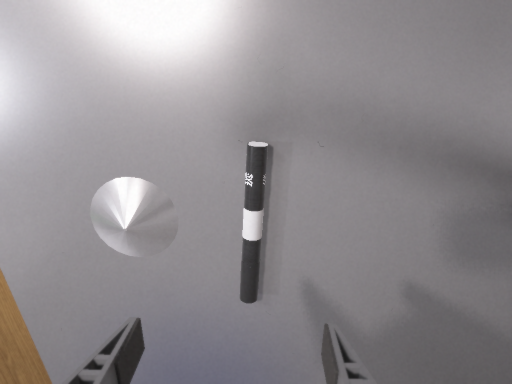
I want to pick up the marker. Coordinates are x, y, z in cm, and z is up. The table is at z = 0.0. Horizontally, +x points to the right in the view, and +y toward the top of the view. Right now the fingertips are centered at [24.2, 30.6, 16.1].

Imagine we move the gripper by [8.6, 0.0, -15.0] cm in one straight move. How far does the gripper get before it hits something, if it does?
All the way

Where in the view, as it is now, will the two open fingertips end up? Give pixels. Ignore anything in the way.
[323, 186] and [406, 188]
